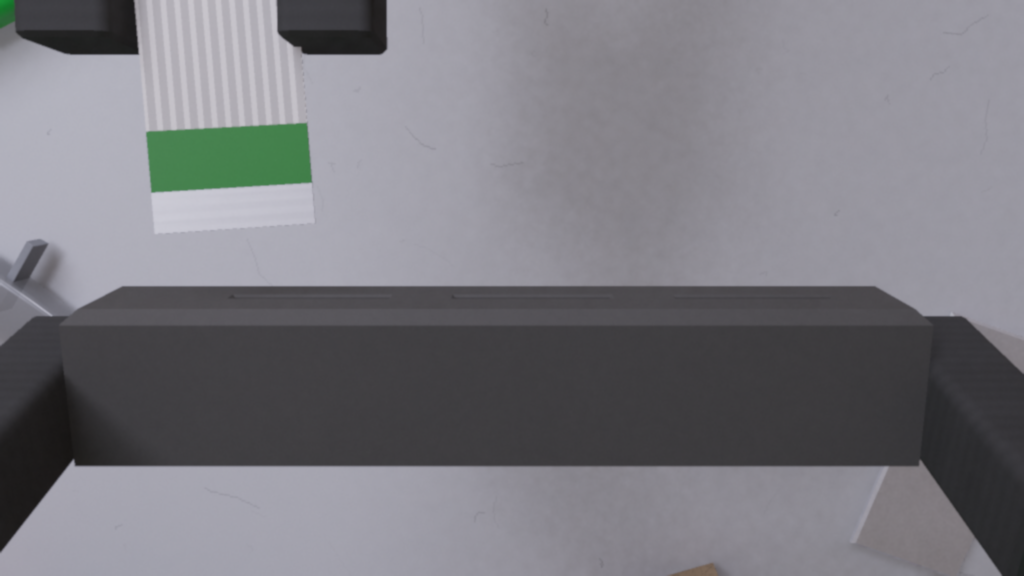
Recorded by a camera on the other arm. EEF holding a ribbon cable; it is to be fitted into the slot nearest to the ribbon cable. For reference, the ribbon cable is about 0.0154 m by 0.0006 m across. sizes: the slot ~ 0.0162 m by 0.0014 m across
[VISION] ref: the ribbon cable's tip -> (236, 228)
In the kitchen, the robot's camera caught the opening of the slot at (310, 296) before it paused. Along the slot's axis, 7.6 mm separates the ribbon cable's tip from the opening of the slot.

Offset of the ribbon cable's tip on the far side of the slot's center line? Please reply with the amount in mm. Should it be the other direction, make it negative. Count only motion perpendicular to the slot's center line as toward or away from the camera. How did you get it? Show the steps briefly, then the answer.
Tip at (236, 228), slot at (310, 296)
Gap along the axis ≈ 7.6 mm
Pushed straight in, it lands at (241, 303)
Its miss has a component of 2.8 px nearer to the camera
Scale that way ≈ 2.16 px/mm
Offset = 2.8 / 2.16 = 1.3 mm
Answer: -1.3
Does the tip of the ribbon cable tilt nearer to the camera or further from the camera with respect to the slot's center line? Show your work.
If it were straight, the ribbon cable would be seen about 82° from end-on
It's seen about 93° from end-on
Its tail end leans 93 - 82 = 11° further from the camera, so its tip points nearer to the camera
Answer: nearer
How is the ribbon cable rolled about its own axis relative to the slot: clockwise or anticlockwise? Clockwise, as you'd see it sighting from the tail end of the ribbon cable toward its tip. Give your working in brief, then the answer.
Across its tip, its midline runs from (156, 234) to (314, 223)
Matched to the slot, that would run from (159, 234) to (312, 222)
So it's rolled about 8° anticlockwise
Answer: anticlockwise
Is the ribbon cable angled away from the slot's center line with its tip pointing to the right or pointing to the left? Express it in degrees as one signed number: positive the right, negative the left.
+1
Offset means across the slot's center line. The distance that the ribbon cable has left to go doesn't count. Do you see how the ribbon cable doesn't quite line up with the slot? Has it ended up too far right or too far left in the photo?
It's ended up too far left.
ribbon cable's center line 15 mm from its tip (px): (223, 76)
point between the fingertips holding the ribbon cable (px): (210, 45)
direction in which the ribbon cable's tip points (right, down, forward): [0.07, 1.00, 0.04]
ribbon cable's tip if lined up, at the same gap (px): (307, 224)
